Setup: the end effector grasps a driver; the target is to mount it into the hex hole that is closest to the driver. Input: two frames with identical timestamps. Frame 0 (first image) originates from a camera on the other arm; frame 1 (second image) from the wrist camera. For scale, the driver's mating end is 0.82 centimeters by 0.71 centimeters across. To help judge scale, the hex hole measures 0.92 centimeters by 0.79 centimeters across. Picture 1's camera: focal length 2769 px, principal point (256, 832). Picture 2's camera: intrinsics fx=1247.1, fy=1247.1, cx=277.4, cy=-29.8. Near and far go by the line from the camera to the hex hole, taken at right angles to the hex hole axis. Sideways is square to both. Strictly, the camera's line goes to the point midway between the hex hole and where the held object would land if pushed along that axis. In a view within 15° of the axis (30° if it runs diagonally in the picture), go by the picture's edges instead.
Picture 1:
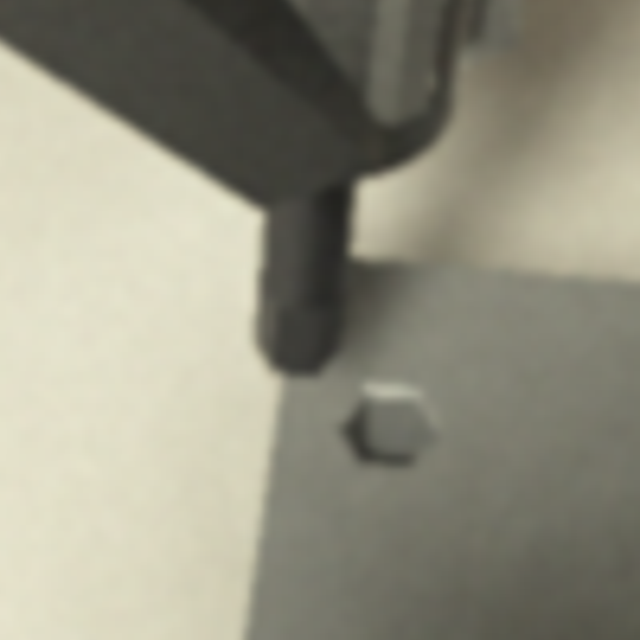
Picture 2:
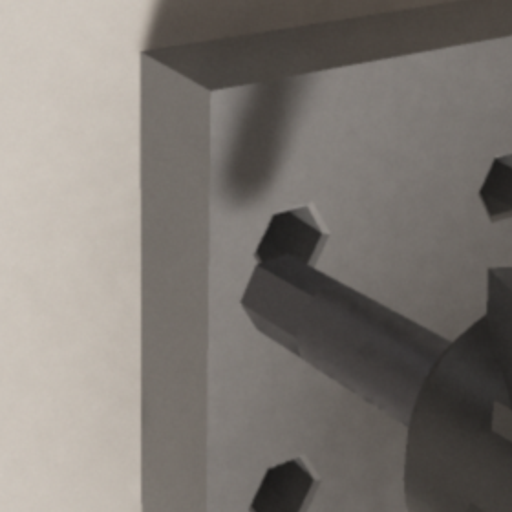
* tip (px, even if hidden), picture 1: (296, 350)
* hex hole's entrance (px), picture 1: (388, 426)
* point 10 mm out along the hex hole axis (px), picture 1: (392, 361)
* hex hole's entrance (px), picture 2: (292, 244)
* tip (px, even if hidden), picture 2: (270, 290)
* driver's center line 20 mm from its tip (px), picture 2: (399, 366)
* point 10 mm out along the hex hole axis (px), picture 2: (344, 280)
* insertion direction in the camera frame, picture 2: [-0.55, -0.21, 0.81]
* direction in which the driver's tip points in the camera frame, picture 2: [-0.59, -0.14, 0.80]
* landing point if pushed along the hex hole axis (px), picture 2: (224, 255)
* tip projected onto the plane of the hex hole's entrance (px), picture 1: (296, 410)

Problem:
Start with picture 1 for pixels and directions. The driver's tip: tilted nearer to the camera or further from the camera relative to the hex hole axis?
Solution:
nearer

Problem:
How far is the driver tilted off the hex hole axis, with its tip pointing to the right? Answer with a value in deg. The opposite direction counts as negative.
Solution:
-3

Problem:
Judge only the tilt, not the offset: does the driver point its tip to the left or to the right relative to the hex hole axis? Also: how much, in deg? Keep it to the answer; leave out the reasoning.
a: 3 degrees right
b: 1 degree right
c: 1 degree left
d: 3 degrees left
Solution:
d

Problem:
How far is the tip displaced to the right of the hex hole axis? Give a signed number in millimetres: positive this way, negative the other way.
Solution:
-8.8

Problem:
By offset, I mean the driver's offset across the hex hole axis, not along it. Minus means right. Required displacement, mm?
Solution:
-8.8 mm

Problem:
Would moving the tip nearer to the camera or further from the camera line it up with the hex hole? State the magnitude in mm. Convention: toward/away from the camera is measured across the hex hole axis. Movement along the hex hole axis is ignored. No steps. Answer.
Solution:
nearer, 1.6 mm

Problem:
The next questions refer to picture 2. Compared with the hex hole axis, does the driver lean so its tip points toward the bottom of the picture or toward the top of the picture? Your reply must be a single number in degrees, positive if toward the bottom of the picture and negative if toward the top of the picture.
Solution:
5

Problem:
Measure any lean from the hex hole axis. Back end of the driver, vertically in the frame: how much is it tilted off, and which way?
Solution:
5°, up
